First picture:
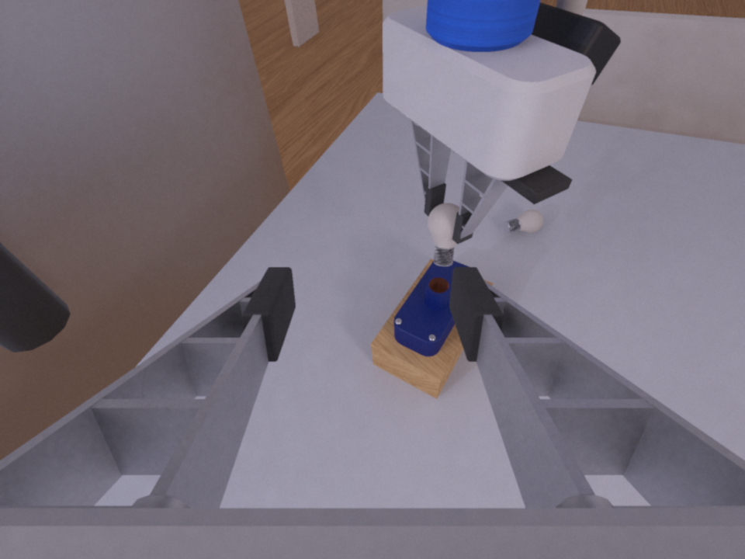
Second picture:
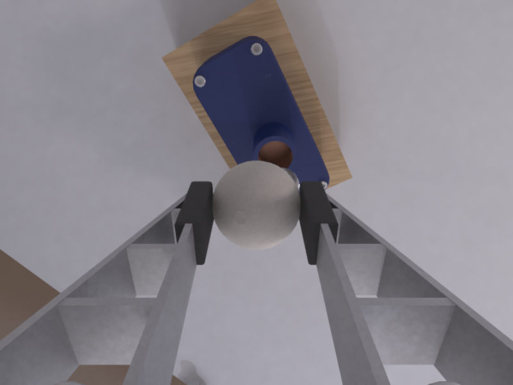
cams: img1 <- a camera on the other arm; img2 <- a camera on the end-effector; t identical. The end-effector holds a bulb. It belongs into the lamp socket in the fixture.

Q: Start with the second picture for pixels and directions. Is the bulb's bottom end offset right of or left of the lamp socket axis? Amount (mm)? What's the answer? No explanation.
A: right, 1.3 mm

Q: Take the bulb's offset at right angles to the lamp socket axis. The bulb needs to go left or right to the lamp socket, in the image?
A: Left

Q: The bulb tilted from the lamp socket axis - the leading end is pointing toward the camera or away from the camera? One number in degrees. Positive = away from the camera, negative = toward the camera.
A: 18

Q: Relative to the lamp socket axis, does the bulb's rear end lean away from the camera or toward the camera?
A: toward

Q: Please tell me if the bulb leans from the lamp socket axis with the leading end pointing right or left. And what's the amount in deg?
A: right, 16°
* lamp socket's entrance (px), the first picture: (438, 285)
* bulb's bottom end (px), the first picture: (442, 262)
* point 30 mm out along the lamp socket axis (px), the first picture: (442, 258)
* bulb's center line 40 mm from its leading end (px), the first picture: (448, 208)
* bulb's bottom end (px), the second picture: (282, 185)
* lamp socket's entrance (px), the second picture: (275, 157)
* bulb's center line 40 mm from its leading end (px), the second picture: (244, 214)
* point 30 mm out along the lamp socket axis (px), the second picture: (278, 189)
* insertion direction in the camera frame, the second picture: [0.01, -0.48, 0.88]
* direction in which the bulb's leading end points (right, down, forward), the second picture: [0.32, -0.22, 0.92]
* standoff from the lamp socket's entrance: 26.7 mm
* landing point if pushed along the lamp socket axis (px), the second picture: (278, 157)
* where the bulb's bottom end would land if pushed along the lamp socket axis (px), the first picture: (440, 286)

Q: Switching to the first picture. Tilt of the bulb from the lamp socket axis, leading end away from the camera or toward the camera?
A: toward

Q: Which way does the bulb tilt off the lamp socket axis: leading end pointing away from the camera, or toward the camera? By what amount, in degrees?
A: toward, 24°
